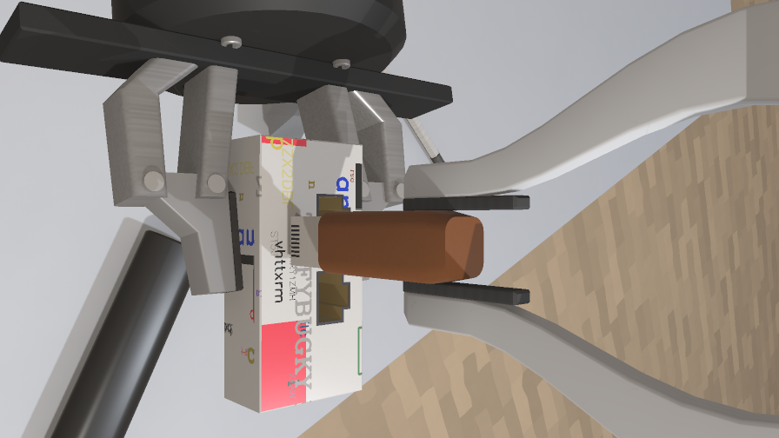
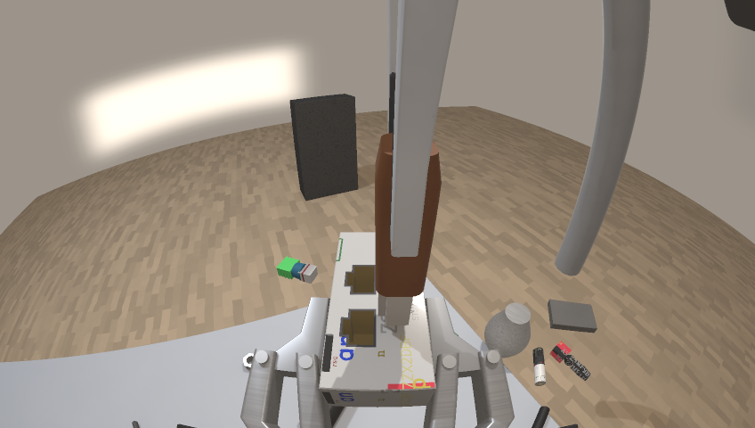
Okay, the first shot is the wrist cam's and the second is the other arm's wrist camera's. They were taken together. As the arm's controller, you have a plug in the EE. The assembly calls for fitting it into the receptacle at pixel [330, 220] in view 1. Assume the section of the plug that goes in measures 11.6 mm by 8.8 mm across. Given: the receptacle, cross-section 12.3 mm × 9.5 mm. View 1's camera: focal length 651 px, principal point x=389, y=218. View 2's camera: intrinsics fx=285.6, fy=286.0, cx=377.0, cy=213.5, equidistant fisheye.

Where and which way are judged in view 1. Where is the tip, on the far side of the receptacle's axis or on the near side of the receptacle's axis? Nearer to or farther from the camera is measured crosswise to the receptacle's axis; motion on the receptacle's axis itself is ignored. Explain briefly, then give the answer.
View 1: tip at x=301, y=240, receptacle at x=330, y=220
View 2: tip at x=396, y=309, receptacle at x=361, y=327
Let g be the gap along the axis, d the offset away from view 1's camera, and s the offset downward in view 1
s ≈ 5.1 mm
In view 1 it looks -6.8 mm out along the axis: 0.59 g + 0.8 d - 0.02 s = -6.8
In view 2 it looks 10.9 mm across the axis (right is positive): -0.99 d + 0.14 s = 10.9
Solving: g = 2.6 mm, d = -10.3 mm
Answer: Near side
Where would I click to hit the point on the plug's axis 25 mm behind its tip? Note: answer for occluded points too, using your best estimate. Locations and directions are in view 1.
x=368, y=243
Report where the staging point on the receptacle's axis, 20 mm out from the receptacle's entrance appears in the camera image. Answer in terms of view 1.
x=381, y=221
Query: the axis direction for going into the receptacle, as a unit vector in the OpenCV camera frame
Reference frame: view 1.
[-0.66, 0.00, 0.75]
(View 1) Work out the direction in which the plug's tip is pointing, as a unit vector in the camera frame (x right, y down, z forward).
[-0.66, 0.00, 0.75]
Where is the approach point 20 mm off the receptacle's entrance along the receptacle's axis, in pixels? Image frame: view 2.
x=358, y=285
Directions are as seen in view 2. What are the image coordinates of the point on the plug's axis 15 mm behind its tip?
x=399, y=278
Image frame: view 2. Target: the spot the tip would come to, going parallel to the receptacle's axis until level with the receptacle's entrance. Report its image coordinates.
x=395, y=314
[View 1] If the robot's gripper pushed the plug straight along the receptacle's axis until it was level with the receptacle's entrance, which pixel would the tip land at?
x=295, y=240
